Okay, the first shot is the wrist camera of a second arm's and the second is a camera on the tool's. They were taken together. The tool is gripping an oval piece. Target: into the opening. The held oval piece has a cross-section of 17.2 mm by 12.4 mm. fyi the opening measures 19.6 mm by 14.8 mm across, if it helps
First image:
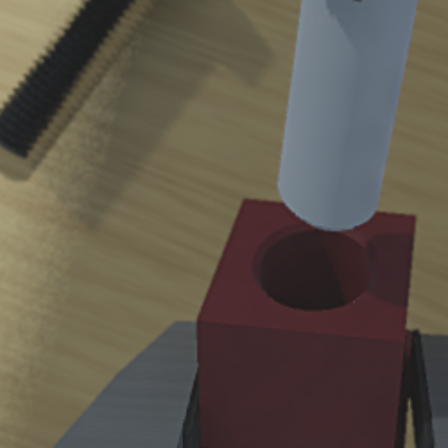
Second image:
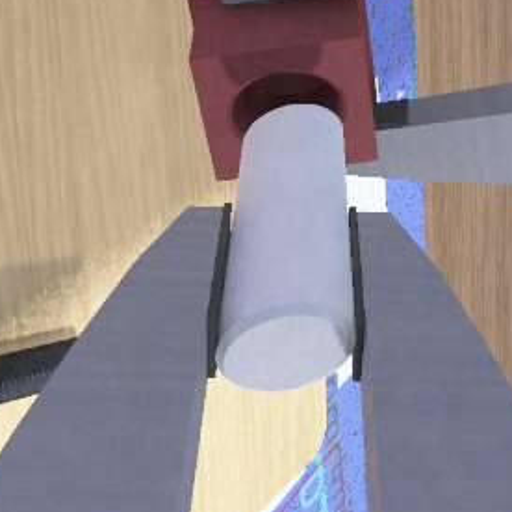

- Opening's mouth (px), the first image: (316, 262)
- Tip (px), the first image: (326, 198)
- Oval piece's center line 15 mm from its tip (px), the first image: (344, 87)
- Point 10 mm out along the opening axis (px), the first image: (318, 196)
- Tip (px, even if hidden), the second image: (292, 137)
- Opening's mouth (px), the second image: (287, 112)
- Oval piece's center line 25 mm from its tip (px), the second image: (290, 211)
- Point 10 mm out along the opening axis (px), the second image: (287, 142)
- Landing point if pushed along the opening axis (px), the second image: (292, 106)
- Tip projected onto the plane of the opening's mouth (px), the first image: (323, 268)
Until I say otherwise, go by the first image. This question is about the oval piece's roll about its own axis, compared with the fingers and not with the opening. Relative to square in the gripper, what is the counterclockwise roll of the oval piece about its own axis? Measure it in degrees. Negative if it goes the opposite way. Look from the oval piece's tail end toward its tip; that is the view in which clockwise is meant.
22
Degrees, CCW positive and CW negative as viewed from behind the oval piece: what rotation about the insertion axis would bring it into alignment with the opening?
-12°
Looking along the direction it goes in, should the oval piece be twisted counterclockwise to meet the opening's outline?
No.
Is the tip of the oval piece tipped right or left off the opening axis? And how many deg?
6° left
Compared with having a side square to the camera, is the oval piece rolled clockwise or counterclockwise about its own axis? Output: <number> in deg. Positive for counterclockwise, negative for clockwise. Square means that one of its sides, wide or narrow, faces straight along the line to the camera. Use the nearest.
10
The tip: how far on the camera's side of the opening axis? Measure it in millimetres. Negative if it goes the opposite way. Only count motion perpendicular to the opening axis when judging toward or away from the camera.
1.2
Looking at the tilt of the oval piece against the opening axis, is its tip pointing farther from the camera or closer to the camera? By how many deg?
0°
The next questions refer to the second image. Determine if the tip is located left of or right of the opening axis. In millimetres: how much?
0.9 mm right
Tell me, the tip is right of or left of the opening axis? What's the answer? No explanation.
Right
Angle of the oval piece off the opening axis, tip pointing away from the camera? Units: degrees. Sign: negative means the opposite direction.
6
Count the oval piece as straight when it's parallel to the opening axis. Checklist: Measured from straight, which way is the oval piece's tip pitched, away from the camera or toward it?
The tip is pitched 6° away from the camera.
